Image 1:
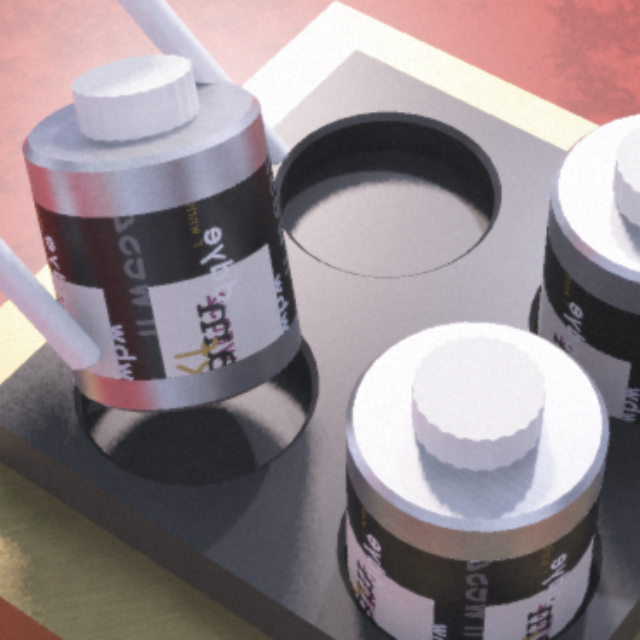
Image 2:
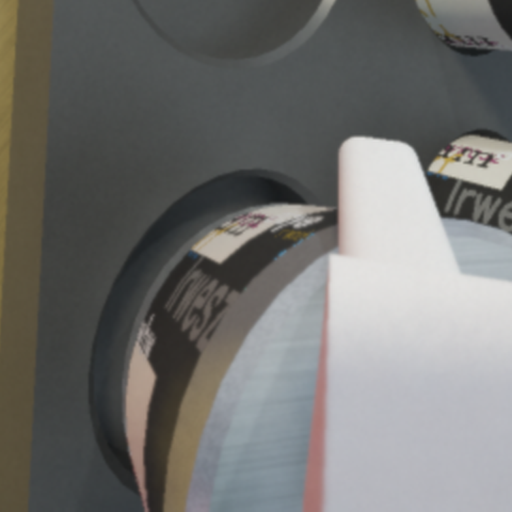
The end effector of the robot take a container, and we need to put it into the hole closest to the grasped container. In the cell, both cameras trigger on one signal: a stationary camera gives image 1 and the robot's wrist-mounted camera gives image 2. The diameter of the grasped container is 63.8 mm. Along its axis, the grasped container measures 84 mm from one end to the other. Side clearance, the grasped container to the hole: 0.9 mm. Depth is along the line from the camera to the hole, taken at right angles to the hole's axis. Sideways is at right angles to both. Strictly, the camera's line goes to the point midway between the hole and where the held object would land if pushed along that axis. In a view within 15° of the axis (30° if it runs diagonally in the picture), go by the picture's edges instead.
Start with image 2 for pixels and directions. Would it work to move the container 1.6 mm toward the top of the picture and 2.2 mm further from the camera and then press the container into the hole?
Not yet. That move goes the wrong way. Swing the container's back end 26.1° further from the camera, pivoting on its leading end. Shift the container 1.6 mm toward the top of the picture and 2.2 mm nearer to the camera. Then push it straight in.
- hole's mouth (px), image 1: x=196, y=385
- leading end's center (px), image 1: x=188, y=360
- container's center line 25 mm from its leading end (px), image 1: x=172, y=278
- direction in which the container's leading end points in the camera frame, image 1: [0.17, 0.90, 0.39]
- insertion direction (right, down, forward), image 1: [0.04, 0.66, 0.75]
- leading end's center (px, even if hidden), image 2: x=276, y=366
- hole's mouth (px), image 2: x=234, y=327
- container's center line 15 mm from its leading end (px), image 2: x=300, y=386
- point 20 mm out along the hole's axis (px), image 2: x=292, y=366
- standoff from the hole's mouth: 14.2 mm
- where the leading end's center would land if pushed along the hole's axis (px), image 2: x=236, y=339
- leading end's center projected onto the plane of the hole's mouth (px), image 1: x=192, y=392
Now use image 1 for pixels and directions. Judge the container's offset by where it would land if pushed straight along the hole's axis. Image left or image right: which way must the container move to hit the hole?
Image right
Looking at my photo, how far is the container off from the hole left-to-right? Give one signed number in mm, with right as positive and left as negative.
-1.3 mm
